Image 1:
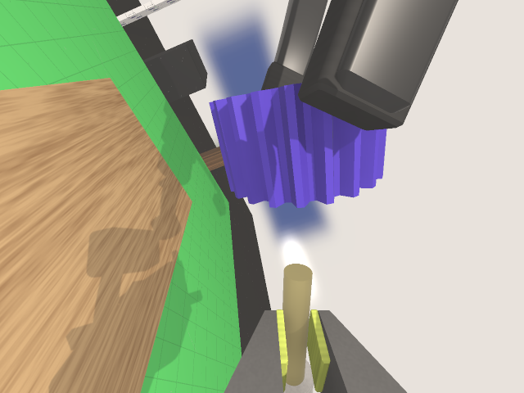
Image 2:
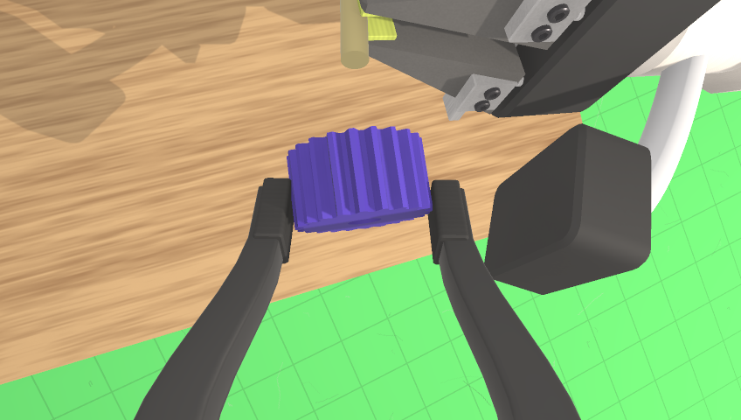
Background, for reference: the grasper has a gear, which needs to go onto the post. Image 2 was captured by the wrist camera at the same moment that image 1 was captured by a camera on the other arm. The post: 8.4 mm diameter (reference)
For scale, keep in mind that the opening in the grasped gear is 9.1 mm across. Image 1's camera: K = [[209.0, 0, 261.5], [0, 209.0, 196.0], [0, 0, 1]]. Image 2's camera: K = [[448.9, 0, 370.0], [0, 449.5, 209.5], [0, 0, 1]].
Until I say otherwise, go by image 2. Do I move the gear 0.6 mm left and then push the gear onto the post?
Not yet. That move goes the wrong way. Swing the gear's back end 6° left and 11° closer to the camera, pivoting on its leading end. Move the gear 0.6 mm right. Then push it straight on.
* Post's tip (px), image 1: (298, 271)
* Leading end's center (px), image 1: (300, 173)
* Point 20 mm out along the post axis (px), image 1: (301, 207)
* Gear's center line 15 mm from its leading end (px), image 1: (295, 111)
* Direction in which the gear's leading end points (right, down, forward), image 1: [0.16, 0.90, 0.41]
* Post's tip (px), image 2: (354, 60)
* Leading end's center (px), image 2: (354, 150)
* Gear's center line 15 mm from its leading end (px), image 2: (362, 203)
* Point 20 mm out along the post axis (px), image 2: (356, 119)
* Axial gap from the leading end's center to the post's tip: 29.2 mm
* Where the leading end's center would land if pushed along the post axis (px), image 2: (352, 61)
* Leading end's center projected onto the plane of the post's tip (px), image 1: (295, 270)
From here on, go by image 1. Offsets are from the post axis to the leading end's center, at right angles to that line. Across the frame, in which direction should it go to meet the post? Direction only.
right
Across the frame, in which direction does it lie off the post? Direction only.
left
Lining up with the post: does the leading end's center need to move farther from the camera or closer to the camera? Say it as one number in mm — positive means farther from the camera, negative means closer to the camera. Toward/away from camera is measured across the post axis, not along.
-0.4
